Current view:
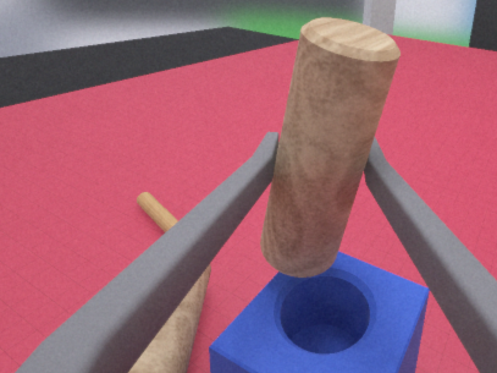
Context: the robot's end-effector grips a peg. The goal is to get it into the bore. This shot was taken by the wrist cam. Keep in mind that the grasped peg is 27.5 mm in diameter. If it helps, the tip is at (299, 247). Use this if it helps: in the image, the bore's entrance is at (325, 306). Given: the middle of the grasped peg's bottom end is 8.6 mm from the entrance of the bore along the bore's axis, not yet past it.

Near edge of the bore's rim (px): (325, 348)
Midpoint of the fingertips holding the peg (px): (321, 146)

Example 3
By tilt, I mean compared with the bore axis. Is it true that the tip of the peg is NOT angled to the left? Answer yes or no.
no

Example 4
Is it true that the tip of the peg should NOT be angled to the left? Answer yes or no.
yes
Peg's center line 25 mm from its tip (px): (312, 192)

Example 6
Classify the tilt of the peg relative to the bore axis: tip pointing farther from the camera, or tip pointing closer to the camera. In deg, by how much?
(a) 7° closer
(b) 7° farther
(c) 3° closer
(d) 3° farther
b

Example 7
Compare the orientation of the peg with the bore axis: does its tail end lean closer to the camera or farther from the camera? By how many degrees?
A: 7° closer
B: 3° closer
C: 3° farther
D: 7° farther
A

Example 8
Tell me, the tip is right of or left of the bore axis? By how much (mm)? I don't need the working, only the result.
10.0 mm left

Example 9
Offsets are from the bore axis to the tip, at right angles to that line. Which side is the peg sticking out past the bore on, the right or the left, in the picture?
left

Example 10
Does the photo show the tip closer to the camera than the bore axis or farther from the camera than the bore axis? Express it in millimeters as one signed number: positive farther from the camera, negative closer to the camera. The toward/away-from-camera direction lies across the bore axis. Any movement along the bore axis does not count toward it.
16.9
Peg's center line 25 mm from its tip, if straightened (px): (301, 185)
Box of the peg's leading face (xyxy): [265, 222, 331, 276]
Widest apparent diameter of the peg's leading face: 66 px
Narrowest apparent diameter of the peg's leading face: 53 px
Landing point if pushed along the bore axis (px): (298, 266)
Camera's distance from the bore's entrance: 14.1 cm
